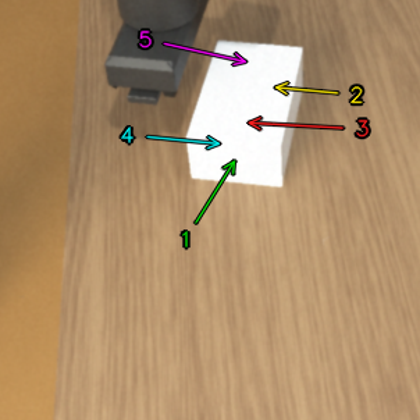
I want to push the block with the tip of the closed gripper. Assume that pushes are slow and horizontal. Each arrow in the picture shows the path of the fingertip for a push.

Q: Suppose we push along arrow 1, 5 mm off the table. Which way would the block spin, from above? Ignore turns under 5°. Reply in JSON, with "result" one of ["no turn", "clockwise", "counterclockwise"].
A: {"result": "no turn"}
